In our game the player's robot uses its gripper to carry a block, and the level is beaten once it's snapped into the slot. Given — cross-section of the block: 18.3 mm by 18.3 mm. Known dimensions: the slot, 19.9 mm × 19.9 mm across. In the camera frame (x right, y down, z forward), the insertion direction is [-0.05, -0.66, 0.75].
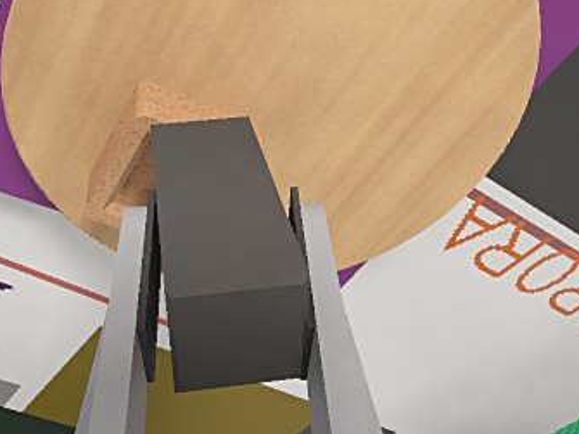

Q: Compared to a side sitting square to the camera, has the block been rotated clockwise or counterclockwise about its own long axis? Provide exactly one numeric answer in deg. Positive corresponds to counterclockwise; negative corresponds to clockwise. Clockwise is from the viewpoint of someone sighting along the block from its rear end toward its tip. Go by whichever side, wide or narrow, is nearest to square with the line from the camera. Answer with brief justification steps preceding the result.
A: Across its tip, its midline runs from [158, 165] to [244, 157]
Square to the camera, that would run from [159, 170] to [244, 152]
So it's rolled about 8° clockwise
Answer: -8
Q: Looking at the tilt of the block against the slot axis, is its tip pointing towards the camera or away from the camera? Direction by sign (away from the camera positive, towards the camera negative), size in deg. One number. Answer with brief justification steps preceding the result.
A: If it were straight, the block would be seen about 39° from end-on
It's seen about 29° from end-on
Its rear end leans 39 - 29 = 10° towards the camera, so its tip points away from the camera
Answer: 10
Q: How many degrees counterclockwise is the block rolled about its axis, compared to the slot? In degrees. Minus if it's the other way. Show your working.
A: Across its tip, its midline runs from [158, 165] to [244, 157]
Matched to the slot, that would run from [162, 146] to [239, 176]
So it's rolled about 30° counterclockwise
Answer: 30
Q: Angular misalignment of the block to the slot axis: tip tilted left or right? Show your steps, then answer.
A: Tip at [201, 161]
30 mm back along its center line: [221, 254]
If it were straight, that would be at [208, 280]
The difference has a component of 13.2 px right
At about 6.37 px/mm, that's 13.2 / 6.37 = 2.1 mm
Its rear end leans asin(2.1 / 30) = 4° that way, so its tip points left
Answer: Left
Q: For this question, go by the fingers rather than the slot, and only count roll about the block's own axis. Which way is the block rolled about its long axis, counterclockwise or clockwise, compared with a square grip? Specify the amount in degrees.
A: 1 degree counterclockwise
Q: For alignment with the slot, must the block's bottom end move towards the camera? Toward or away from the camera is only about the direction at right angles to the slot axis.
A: No
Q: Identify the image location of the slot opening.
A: [175, 191]
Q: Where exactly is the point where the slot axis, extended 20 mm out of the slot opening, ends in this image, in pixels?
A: [175, 262]
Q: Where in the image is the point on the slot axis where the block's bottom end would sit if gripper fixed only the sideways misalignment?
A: [175, 207]
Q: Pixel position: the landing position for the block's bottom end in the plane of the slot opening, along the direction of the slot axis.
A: [200, 146]
